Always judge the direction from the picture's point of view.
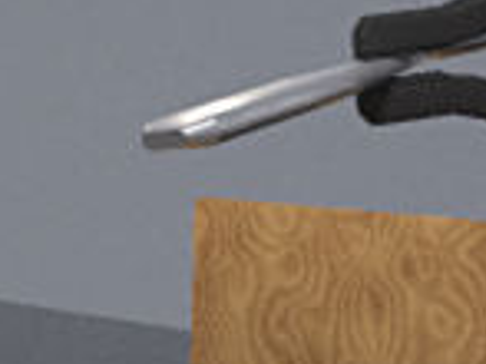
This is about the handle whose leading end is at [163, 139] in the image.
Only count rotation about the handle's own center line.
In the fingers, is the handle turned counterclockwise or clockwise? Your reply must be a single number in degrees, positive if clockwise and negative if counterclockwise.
-10
